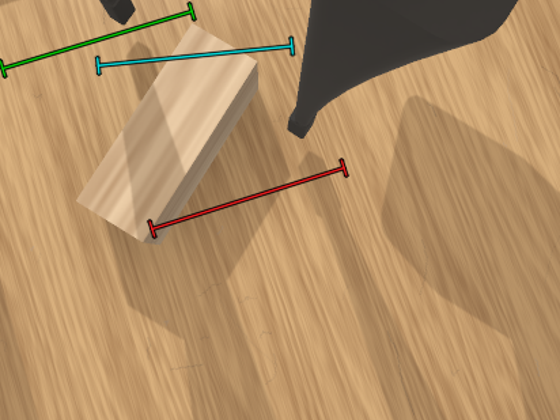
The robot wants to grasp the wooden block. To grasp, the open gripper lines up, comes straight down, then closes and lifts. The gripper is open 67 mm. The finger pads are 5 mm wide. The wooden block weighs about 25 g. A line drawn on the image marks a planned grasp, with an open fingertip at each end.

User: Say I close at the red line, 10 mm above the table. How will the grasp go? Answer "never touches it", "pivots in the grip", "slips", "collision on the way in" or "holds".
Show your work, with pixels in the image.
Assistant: Open fingertips: (152, 229) and (343, 167)
Way in: a finger hits the wooden block at (135, 216).
Answer: collision on the way in
